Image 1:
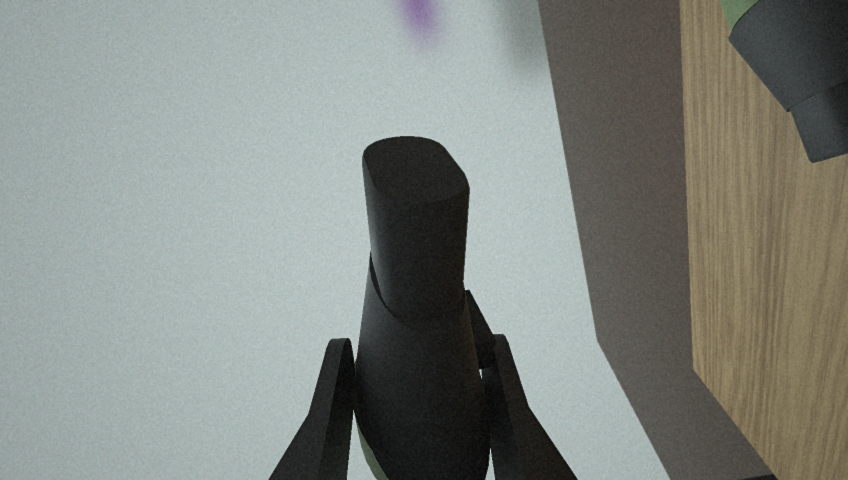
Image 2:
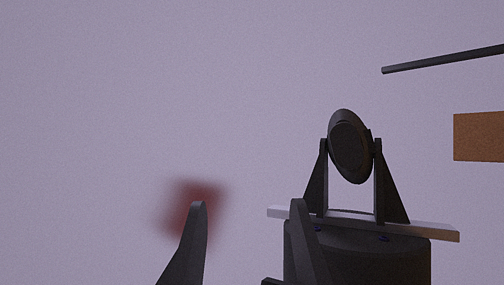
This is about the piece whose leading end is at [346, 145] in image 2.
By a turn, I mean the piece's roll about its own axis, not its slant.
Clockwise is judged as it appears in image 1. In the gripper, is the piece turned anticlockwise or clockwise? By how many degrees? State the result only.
13° anticlockwise
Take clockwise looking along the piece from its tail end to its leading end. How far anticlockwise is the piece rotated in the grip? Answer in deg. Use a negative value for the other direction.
-13
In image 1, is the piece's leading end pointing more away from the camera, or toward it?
toward
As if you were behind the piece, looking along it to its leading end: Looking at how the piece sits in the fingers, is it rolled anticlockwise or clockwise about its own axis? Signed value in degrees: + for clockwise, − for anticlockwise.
13
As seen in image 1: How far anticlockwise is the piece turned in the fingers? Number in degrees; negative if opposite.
13
